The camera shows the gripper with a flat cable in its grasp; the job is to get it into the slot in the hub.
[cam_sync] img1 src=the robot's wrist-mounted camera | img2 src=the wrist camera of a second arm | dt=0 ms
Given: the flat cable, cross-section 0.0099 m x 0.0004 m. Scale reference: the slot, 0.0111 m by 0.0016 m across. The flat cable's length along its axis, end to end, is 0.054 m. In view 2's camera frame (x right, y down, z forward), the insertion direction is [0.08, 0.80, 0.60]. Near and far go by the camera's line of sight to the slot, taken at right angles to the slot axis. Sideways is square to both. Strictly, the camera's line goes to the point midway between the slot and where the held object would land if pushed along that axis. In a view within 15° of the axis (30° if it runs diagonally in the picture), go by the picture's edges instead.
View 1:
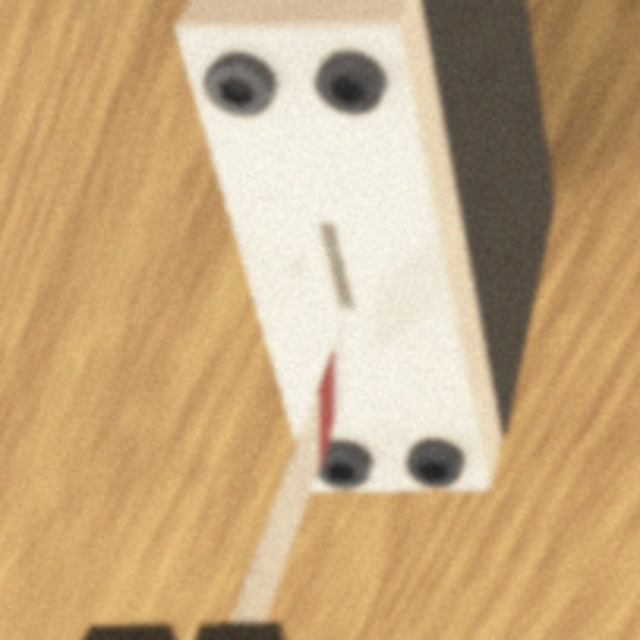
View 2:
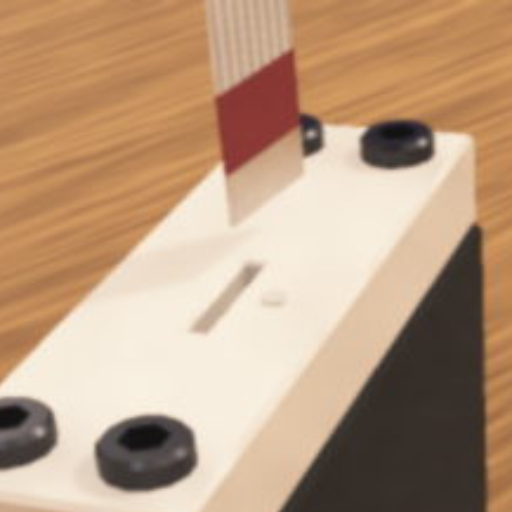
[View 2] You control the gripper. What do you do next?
Twist the flat cable 11 deg anticlockwise, as seen from its tail end. Shift the flat cable 3.9 mm to the left and 7.9 mm toward the viewer. Then slide it straight in.
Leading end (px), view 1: (343, 358)
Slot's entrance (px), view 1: (336, 267)
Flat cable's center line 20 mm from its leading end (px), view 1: (287, 513)
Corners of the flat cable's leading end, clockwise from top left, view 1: (341, 321), (345, 322), (345, 394), (341, 394)
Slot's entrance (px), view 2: (226, 295)
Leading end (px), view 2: (268, 199)
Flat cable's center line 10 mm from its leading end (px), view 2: (255, 70)
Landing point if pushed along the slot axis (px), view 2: (272, 243)
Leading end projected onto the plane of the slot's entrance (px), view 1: (351, 334)

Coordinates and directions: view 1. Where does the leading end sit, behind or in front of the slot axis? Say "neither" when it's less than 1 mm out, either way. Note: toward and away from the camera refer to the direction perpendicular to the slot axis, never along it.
Behind
